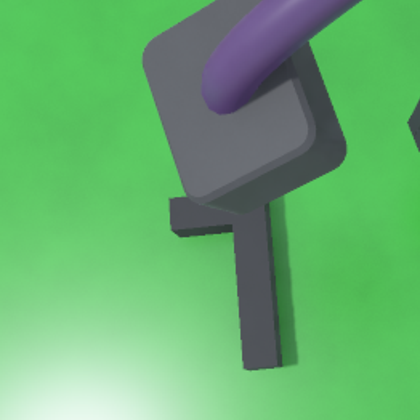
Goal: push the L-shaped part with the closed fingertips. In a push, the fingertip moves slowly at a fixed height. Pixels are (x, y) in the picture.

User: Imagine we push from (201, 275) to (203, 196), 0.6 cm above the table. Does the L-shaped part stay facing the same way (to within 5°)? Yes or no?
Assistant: No
